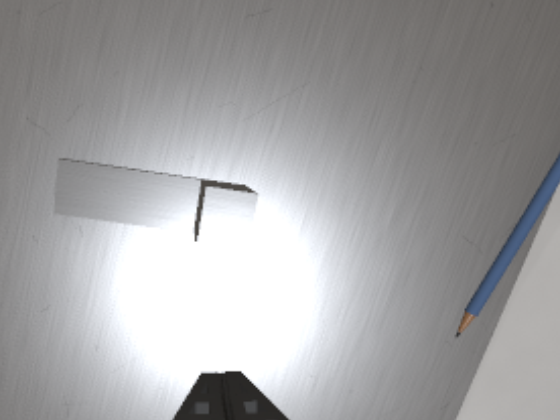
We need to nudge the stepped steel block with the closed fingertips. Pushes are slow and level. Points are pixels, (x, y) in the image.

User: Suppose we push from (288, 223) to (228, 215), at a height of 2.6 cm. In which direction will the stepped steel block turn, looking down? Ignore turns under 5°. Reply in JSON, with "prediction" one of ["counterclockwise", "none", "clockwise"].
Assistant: {"prediction": "none"}
